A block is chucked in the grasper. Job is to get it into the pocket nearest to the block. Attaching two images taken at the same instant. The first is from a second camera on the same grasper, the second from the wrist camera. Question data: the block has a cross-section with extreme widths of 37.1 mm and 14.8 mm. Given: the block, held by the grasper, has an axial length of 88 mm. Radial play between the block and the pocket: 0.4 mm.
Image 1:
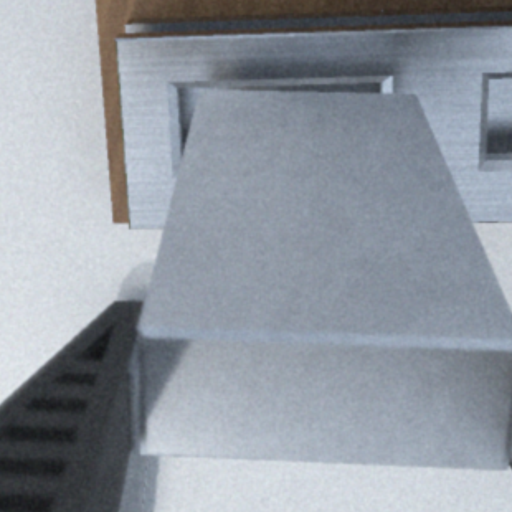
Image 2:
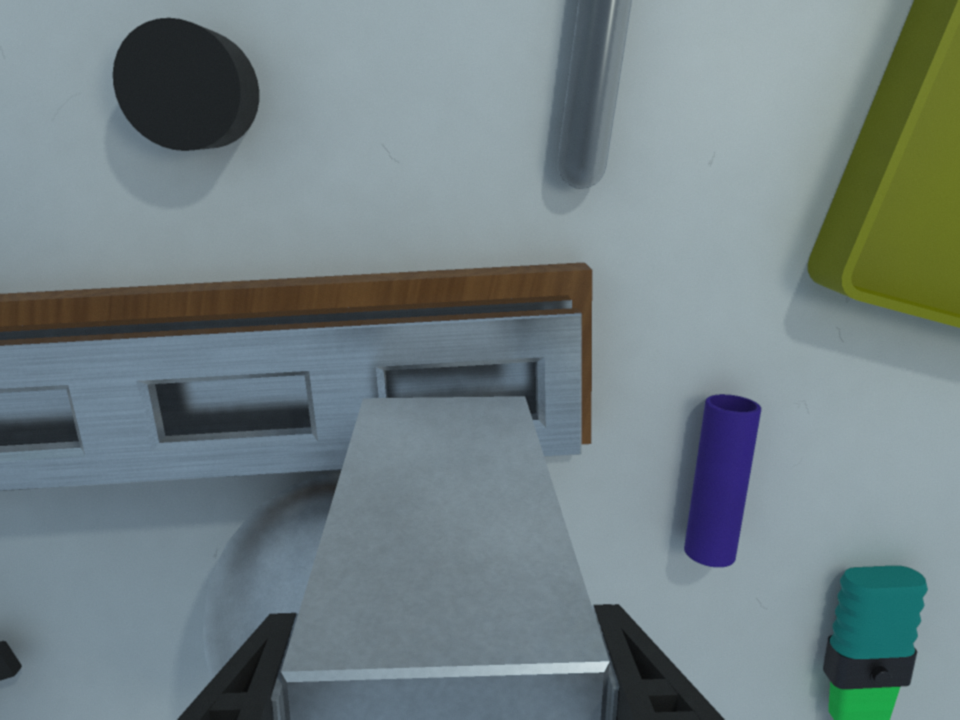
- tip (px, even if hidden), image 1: [305, 131]
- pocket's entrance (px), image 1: [279, 128]
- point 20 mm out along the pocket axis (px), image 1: [279, 162]
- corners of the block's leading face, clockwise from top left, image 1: [204, 92], [410, 97], [405, 169], [204, 164]
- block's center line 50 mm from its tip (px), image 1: [314, 246]
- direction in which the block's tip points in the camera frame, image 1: [0.07, -0.35, 0.94]
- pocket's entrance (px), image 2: [462, 398]
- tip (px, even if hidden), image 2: [444, 425]
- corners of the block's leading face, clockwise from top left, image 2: [367, 400], [521, 398], [519, 450], [369, 453]
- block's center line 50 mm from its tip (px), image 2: [445, 542]
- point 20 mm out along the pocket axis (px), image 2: [465, 431]
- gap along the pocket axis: 10.8 mm
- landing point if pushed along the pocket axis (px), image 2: [444, 408]
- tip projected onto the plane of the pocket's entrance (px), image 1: [304, 114]

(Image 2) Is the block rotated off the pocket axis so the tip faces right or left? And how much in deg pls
0°

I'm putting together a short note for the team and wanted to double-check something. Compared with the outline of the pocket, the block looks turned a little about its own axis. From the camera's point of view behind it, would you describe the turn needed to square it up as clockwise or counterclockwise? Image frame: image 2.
Counterclockwise

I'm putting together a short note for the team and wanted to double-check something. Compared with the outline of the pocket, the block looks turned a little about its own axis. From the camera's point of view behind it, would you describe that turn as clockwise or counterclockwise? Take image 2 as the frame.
Clockwise

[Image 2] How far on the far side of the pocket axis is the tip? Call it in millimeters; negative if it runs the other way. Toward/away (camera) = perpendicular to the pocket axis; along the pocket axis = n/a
2.6

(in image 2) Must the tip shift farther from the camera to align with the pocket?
no

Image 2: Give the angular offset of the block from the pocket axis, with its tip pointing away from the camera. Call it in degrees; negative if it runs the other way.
1

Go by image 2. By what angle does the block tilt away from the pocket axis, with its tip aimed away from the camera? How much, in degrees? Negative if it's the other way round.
1

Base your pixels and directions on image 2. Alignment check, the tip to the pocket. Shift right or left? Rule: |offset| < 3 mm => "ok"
right

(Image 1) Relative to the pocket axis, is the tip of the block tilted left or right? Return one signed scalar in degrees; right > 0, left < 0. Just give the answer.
0

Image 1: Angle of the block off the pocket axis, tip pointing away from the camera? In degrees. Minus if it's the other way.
-1

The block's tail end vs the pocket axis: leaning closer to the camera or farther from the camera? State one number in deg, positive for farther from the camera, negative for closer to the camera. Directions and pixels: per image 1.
1

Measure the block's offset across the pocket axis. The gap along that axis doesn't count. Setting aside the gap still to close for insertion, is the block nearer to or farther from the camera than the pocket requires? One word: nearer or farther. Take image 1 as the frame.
nearer
